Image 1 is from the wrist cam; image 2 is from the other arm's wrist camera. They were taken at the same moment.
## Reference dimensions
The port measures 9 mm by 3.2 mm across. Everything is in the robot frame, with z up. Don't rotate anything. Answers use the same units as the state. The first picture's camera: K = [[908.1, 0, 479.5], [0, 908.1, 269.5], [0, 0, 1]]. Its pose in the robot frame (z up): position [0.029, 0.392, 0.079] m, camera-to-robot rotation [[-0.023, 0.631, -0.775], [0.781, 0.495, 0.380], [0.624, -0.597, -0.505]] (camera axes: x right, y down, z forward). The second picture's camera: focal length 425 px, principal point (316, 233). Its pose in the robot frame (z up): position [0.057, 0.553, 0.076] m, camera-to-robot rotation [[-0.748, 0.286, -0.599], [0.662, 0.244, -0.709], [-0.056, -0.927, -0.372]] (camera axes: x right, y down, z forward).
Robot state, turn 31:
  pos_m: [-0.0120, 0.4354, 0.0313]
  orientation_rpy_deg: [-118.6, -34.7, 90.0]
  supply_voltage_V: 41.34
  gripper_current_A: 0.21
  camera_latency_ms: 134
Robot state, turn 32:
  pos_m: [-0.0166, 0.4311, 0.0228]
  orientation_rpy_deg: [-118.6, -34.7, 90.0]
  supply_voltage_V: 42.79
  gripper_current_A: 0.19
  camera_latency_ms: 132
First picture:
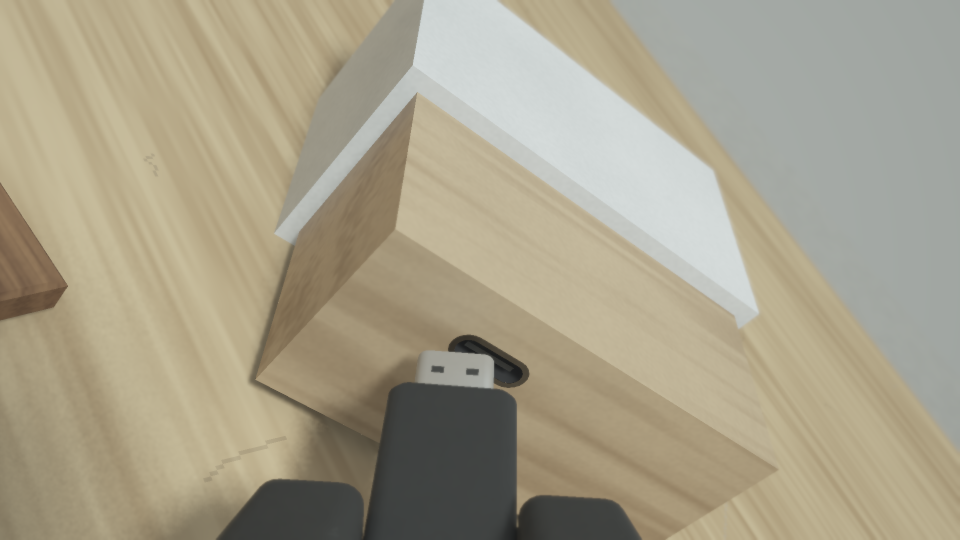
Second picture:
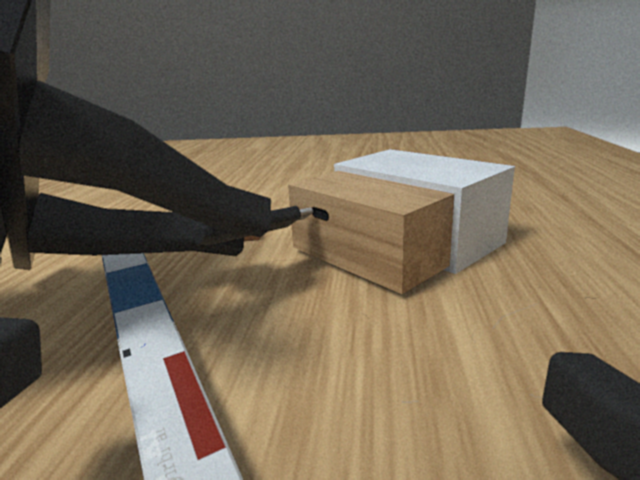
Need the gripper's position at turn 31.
[-0.0120, 0.4354, 0.0313]

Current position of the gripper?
[-0.0166, 0.4311, 0.0228]

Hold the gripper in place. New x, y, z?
[-0.0166, 0.4311, 0.0228]

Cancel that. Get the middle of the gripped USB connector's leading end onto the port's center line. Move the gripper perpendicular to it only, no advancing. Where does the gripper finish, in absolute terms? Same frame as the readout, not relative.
[-0.0166, 0.4356, 0.0229]
